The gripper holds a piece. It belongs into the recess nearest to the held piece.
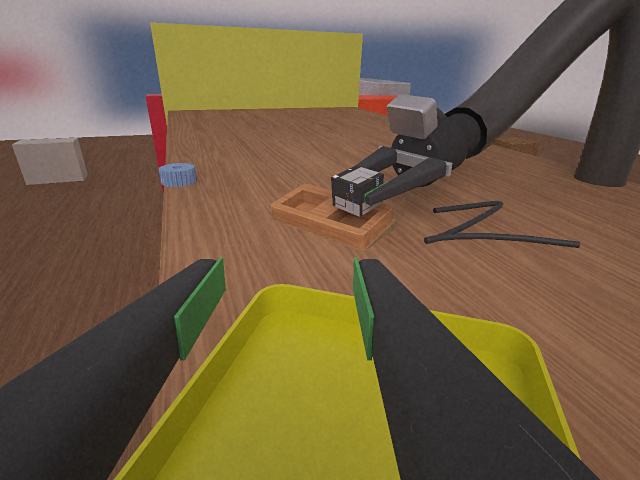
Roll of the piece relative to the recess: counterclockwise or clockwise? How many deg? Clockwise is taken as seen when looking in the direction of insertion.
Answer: 9.1 deg clockwise

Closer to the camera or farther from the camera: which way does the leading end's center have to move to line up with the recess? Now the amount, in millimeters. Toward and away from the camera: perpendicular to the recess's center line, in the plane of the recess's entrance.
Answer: 3.7 mm closer
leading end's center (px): [357, 204]
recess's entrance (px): [352, 214]
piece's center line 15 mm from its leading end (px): [357, 189]
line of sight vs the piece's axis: 61.5 deg
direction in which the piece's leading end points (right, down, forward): [0.07, 0.83, 0.56]
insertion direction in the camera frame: [0.07, 0.83, 0.56]
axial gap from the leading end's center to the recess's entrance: 9.0 mm
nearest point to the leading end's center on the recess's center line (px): [352, 206]
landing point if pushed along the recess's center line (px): [357, 212]
